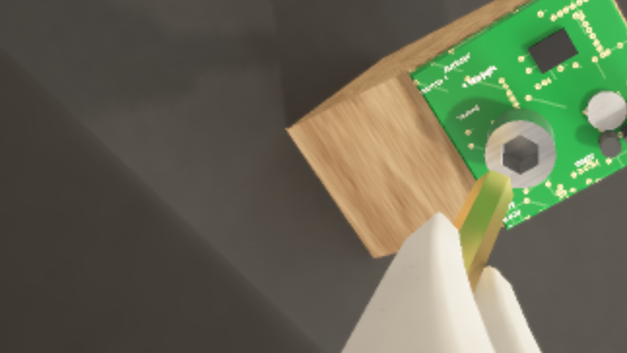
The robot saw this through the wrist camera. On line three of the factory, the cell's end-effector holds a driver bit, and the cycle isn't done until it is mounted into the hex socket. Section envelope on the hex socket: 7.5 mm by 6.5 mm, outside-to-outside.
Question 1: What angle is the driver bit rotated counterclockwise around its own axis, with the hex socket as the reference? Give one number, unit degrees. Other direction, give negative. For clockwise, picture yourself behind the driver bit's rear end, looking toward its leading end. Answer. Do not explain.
+11
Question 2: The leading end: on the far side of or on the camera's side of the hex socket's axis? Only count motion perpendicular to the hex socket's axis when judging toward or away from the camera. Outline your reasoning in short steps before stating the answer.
Leading end at (495, 187), hex socket at (520, 155)
Gap along the axis ≈ 11.3 mm
Pushed straight in, it lands at (497, 167)
Its miss has a component of 13.9 px away from the camera
Scale that way ≈ 5.31 px/mm
Offset = 13.9 / 5.31 = 2.6 mm
Answer: Far side
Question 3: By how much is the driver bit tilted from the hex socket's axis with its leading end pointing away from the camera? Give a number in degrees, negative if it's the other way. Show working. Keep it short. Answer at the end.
Leading end at (495, 187)
20 mm back along its center line: (472, 235)
If it were straight, that would be at (490, 231)
The difference has a component of 6.0 px away from the camera
At about 6.28 px/mm, that's 6.0 / 6.28 = 1.0 mm
Its rear end leans asin(1.0 / 20) = 3° that way, so its leading end points towards the camera
Answer: -3
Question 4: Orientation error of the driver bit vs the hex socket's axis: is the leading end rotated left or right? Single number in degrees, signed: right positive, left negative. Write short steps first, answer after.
Leading end at (495, 187)
20 mm back along its center line: (472, 235)
If it were straight, that would be at (490, 231)
The difference has a component of 18.0 px left
At about 6.77 px/mm, that's 18.0 / 6.77 = 2.7 mm
Its rear end leans asin(2.7 / 20) = 8° that way, so its leading end points right
Answer: +8
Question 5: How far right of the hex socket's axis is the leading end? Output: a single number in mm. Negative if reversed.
-4.0
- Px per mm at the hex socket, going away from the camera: 5.3
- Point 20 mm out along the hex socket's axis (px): (519, 191)
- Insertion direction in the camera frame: [0.07, -0.32, 0.94]
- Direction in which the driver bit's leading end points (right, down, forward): [0.21, -0.36, 0.91]
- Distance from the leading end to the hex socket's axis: 4.8 mm
